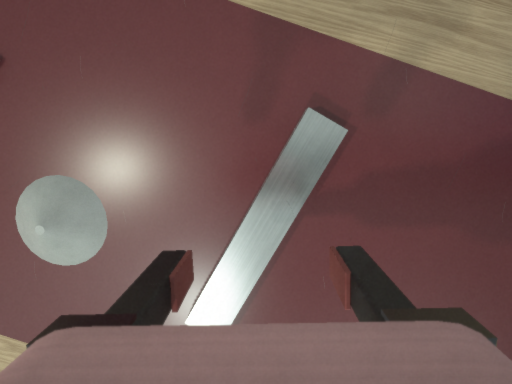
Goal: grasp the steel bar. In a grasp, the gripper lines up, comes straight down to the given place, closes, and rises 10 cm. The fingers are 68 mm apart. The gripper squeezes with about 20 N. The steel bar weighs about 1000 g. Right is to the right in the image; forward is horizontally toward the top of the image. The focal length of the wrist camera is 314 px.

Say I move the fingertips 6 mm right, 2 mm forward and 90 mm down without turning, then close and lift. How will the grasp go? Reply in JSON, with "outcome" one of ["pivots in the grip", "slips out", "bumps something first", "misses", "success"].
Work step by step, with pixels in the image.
Open fingertips: (226, 217) and (313, 214)
Their height above the table: 22 mm
Way in: clear.
Between the pads: nothing. They close 4 mm short of it.
Answer: {"outcome": "misses"}

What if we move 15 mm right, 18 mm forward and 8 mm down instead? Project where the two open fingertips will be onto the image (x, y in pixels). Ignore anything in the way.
(224, 225) and (357, 222)

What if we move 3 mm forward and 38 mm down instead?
(207, 235) and (316, 232)

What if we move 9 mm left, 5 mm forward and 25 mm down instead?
(187, 239) and (305, 236)

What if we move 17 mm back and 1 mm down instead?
(194, 295) and (327, 292)

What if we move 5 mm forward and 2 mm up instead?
(192, 256) and (330, 252)

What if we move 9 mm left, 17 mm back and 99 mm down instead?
(209, 237) and (292, 235)

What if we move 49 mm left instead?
(96, 263) and (230, 260)

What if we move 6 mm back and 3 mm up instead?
(192, 279) and (330, 276)
